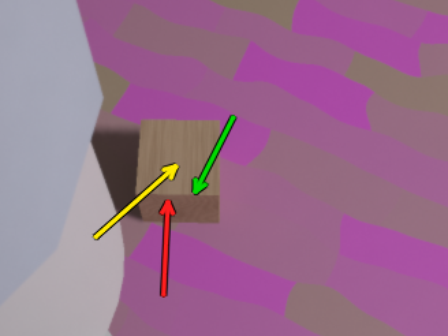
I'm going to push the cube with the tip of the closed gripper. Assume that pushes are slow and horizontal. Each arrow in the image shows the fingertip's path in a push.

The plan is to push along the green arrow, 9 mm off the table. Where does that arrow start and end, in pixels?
From [233, 117] to [195, 191]

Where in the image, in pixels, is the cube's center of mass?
[180, 172]

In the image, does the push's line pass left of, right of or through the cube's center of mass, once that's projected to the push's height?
Right of it

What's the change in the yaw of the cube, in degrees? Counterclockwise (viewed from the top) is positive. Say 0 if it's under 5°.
-40
